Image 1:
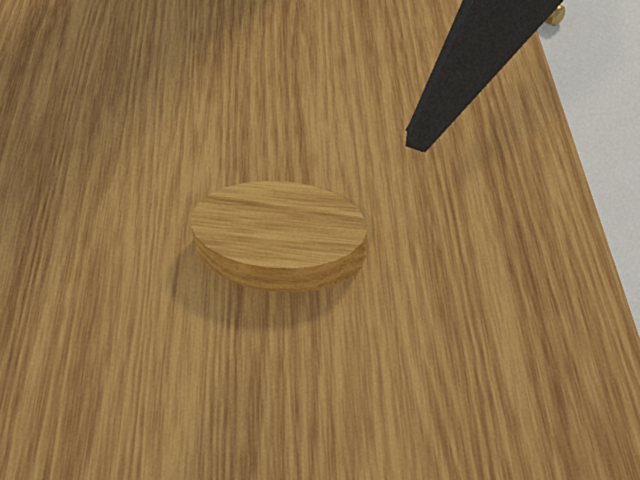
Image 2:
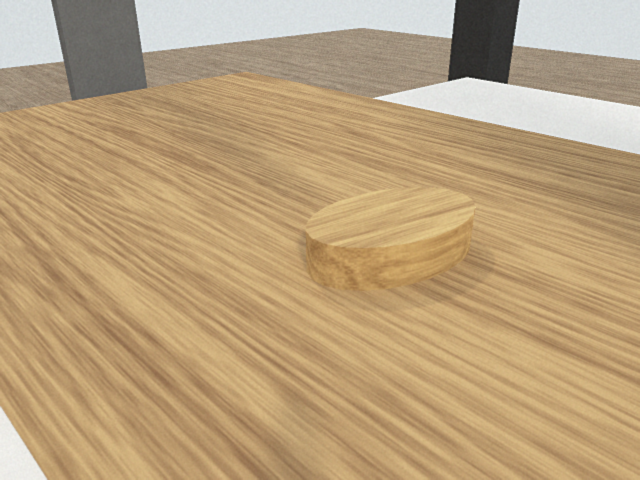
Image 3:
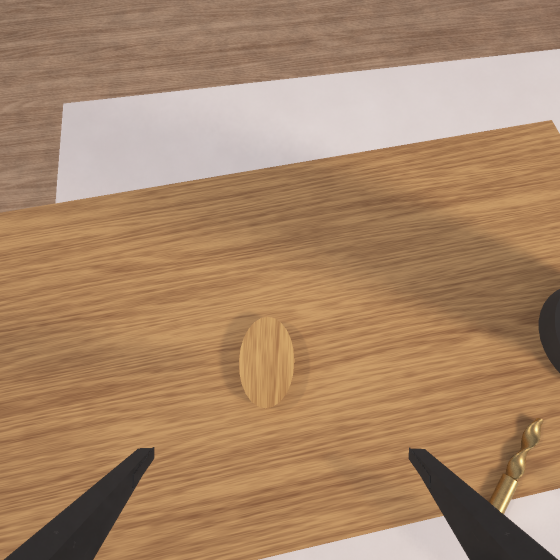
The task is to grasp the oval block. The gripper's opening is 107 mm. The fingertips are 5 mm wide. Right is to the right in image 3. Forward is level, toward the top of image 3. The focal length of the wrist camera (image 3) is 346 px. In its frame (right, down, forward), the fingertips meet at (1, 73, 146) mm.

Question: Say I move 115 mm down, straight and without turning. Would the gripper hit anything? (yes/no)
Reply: yes

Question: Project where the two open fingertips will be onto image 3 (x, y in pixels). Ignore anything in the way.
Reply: (208, 429) and (354, 430)

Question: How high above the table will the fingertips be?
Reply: -7 mm

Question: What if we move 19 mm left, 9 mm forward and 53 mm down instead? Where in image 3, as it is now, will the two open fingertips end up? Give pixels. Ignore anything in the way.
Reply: (155, 421) and (342, 421)

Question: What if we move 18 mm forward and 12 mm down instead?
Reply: (167, 407) and (394, 407)
